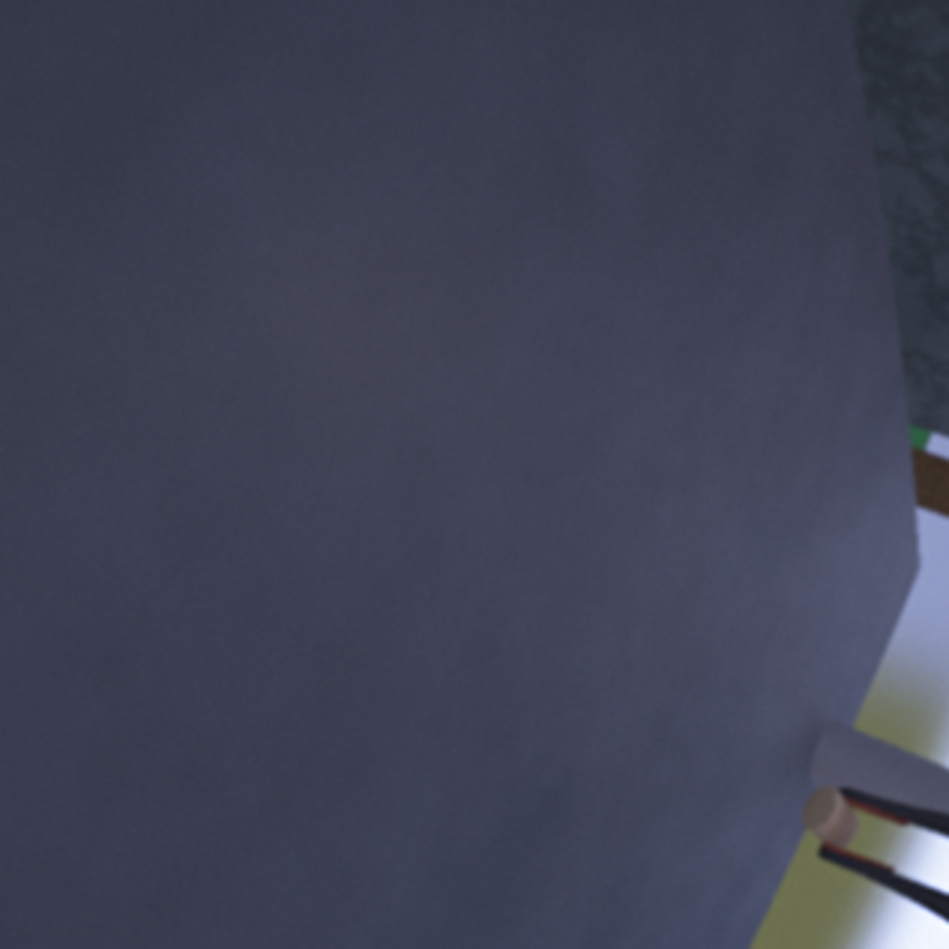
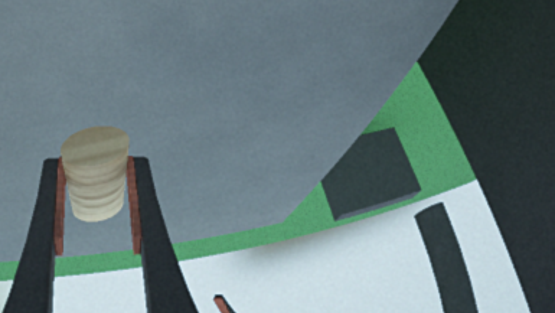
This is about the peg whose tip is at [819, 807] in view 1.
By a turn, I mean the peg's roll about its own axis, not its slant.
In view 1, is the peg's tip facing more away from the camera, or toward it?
toward

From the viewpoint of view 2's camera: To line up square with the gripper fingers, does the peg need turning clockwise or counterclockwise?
clockwise

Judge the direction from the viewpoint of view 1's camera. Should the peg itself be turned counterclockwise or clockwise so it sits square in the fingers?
counterclockwise

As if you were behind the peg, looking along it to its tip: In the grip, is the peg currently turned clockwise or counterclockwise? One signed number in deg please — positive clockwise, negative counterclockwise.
-13

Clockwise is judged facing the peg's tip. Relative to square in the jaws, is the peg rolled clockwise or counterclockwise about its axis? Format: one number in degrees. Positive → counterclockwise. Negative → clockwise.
-13
